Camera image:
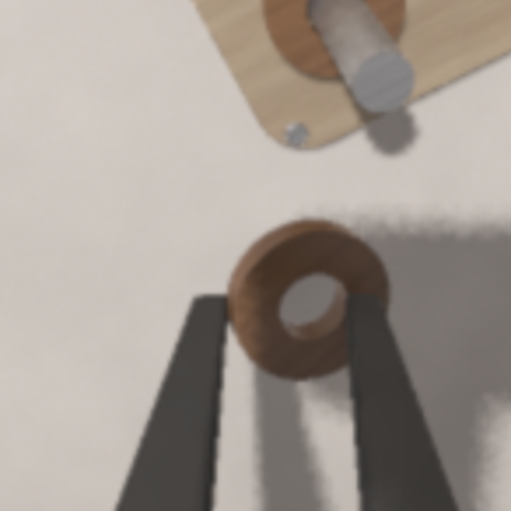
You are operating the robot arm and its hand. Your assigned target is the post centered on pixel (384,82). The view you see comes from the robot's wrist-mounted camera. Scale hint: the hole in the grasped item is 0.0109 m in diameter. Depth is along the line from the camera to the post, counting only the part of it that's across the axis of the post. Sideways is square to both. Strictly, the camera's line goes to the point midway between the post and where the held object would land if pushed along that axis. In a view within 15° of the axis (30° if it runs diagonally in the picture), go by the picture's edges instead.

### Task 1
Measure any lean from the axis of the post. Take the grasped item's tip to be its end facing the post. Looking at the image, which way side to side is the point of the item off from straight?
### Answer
Left
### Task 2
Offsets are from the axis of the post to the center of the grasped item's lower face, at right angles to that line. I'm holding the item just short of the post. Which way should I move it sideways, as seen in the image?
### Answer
Right.
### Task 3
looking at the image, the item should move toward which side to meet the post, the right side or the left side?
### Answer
the right side
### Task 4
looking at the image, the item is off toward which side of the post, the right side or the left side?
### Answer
the left side
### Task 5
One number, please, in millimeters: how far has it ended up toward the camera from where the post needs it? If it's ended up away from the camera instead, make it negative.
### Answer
-25 mm
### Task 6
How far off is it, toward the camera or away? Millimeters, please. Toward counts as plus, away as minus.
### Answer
-25 mm
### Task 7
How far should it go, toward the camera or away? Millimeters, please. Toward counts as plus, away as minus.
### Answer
+25 mm
